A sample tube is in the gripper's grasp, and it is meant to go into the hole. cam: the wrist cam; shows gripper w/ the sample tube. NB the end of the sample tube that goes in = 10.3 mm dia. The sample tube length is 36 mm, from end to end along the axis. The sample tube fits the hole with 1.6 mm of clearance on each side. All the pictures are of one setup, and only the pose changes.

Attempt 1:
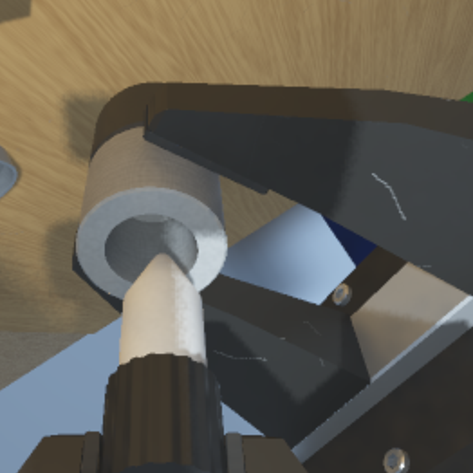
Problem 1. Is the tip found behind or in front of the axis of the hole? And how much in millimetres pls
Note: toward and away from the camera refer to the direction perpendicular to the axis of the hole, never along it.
0.1 mm behind
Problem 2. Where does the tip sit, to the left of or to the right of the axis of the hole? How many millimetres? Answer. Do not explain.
1.6 mm right
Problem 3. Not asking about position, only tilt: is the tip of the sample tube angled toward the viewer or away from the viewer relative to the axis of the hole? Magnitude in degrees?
1° away
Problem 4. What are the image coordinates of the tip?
(162, 260)
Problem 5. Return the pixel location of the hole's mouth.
(151, 251)
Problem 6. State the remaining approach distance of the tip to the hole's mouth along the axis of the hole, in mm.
1.7 mm

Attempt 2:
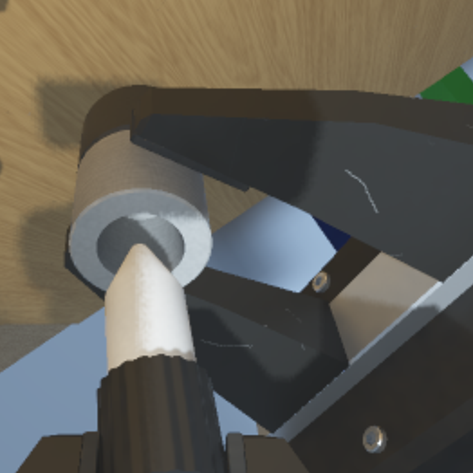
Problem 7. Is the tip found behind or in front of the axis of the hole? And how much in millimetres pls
5.0 mm in front
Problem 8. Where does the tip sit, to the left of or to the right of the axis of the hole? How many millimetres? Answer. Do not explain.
0.2 mm left
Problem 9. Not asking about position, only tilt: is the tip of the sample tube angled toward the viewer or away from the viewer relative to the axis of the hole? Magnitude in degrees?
2° toward
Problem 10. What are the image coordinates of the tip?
(139, 250)
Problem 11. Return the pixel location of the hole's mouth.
(140, 249)
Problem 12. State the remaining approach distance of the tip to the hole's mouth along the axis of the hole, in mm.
6.2 mm

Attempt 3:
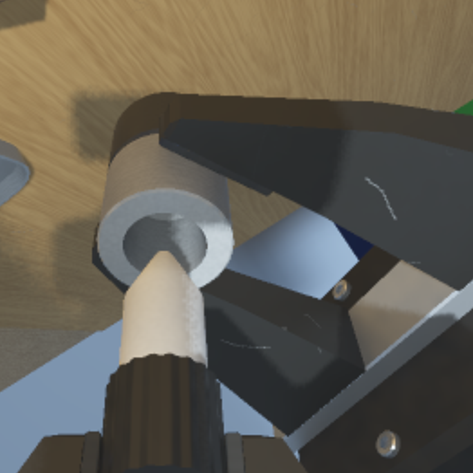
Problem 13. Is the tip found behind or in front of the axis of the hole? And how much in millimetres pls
6.1 mm in front
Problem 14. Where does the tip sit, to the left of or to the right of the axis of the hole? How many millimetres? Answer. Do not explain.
0.1 mm left
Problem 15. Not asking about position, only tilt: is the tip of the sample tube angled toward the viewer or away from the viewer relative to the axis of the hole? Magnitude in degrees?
0°
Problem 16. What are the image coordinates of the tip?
(163, 257)
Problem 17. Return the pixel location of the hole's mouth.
(165, 246)
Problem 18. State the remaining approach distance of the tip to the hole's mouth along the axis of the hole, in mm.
9.9 mm

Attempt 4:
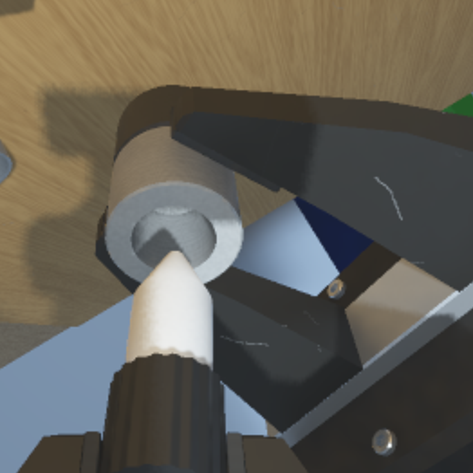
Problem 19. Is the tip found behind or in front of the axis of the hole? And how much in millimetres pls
4.9 mm in front
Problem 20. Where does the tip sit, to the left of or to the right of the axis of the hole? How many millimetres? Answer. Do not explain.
0.2 mm right
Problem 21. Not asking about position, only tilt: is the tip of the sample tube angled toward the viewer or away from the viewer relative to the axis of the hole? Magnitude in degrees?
0°
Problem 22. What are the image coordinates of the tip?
(175, 257)
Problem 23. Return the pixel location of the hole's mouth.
(173, 240)
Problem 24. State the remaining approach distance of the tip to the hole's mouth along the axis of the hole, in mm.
9.9 mm

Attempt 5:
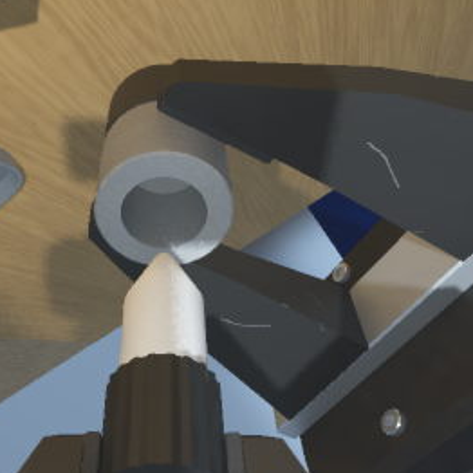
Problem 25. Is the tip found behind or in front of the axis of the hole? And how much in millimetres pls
0.0 mm
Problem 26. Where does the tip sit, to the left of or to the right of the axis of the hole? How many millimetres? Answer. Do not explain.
0.1 mm right
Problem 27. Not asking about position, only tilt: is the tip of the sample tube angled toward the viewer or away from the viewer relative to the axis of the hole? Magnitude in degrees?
0°
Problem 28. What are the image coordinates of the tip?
(164, 259)
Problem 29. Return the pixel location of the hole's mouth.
(164, 214)
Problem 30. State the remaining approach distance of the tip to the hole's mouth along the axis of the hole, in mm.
11.1 mm
